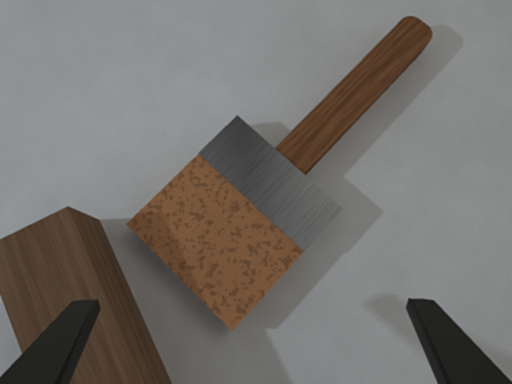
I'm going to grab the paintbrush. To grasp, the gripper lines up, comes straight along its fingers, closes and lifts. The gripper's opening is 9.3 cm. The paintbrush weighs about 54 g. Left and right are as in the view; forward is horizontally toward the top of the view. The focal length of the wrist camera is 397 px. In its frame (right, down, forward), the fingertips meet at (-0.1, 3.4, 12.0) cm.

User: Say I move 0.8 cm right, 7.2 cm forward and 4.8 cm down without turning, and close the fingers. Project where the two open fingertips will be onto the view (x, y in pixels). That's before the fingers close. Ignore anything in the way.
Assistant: (170, 137) and (372, 137)

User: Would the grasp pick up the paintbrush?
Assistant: No.
